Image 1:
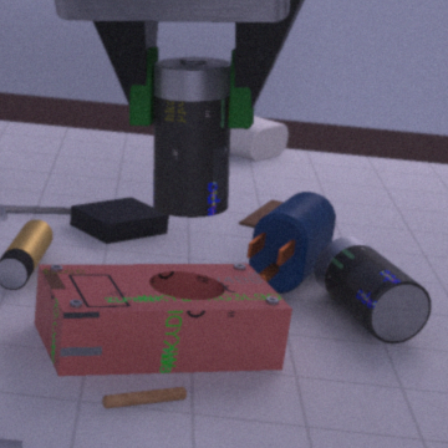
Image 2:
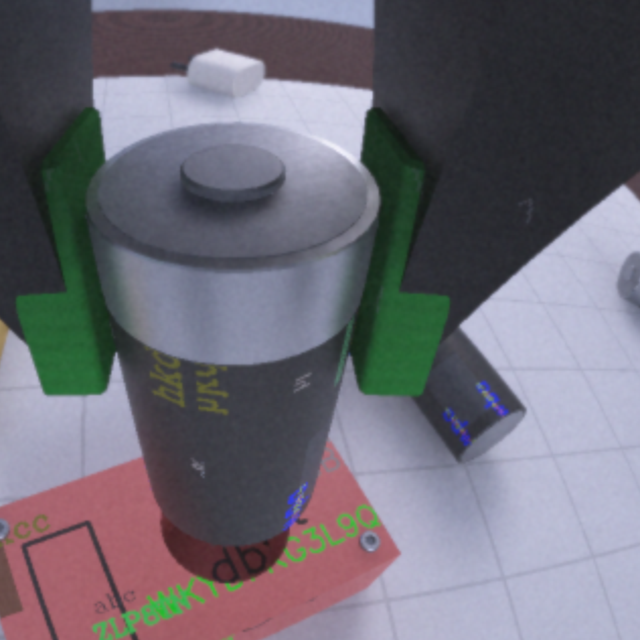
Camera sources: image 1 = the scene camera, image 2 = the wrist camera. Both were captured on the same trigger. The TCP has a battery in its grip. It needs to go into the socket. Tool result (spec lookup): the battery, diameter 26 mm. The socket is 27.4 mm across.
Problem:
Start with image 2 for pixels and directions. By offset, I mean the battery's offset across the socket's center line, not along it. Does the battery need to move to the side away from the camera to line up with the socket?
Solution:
Yes

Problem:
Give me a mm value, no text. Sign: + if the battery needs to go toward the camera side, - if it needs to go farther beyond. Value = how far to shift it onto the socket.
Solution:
-6

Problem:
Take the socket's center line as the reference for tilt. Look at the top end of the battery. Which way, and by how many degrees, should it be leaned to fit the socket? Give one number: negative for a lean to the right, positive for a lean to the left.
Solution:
-6°

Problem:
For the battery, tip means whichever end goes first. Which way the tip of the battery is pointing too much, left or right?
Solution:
It points too much to the right.

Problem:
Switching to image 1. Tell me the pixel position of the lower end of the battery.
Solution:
(190, 207)

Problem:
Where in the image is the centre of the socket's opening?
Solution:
(186, 285)

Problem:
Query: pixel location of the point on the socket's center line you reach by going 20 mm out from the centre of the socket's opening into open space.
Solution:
(193, 233)

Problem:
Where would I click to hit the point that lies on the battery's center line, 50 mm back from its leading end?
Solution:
(193, 62)

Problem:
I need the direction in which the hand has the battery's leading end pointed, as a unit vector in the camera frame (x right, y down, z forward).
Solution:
[0.02, 0.94, 0.35]

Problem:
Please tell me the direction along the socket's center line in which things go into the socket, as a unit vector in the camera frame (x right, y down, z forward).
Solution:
[-0.08, 0.92, 0.37]

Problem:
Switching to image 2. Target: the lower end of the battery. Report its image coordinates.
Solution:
(232, 469)

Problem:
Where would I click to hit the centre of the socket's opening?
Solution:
(225, 521)

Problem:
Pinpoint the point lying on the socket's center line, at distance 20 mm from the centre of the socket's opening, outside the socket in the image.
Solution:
(235, 474)

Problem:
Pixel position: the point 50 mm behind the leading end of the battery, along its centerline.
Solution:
(232, 177)

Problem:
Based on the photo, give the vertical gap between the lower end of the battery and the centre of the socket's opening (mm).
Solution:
31 mm

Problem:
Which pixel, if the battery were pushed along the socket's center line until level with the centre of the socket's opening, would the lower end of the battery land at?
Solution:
(217, 544)

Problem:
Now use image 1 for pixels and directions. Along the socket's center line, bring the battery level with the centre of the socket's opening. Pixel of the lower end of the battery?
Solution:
(180, 289)

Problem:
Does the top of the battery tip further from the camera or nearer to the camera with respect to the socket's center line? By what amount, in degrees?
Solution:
Further, 1 deg

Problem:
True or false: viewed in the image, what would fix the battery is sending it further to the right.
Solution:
True
